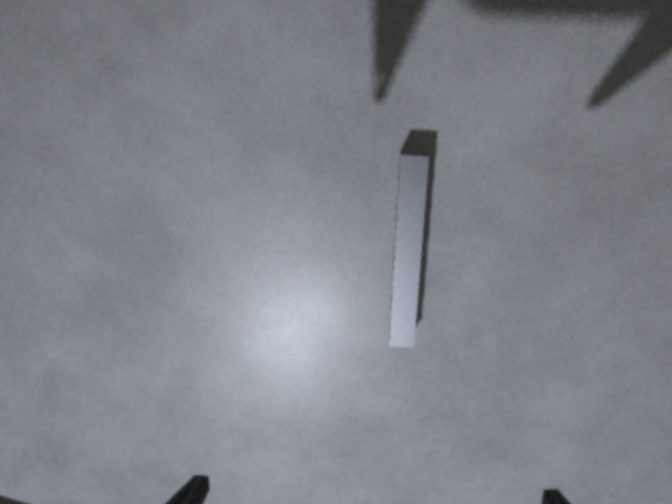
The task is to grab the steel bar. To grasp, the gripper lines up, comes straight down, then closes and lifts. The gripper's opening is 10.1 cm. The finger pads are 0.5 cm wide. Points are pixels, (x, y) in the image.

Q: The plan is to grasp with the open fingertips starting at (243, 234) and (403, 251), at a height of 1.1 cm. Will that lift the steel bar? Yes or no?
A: No
